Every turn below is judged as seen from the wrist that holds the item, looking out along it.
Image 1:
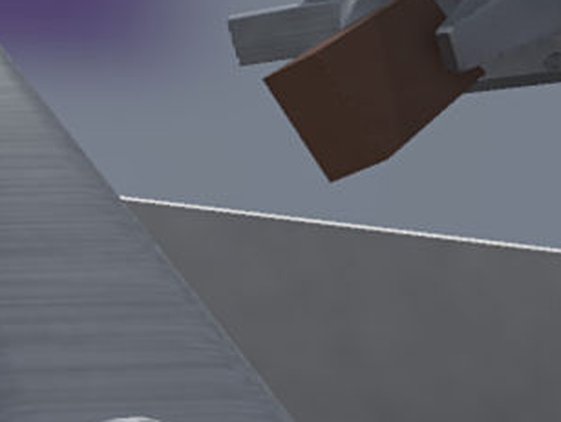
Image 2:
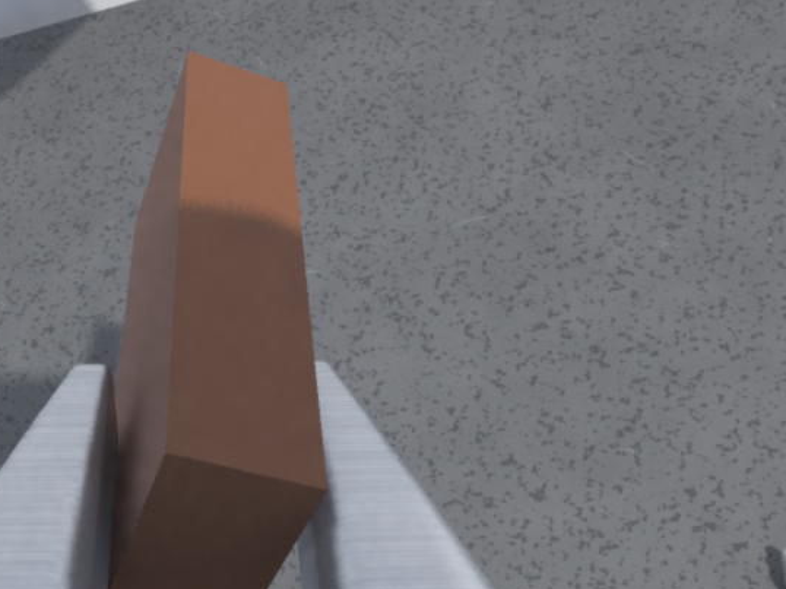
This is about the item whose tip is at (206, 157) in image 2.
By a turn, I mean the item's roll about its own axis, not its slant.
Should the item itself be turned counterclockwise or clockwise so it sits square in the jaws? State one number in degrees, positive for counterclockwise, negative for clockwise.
18
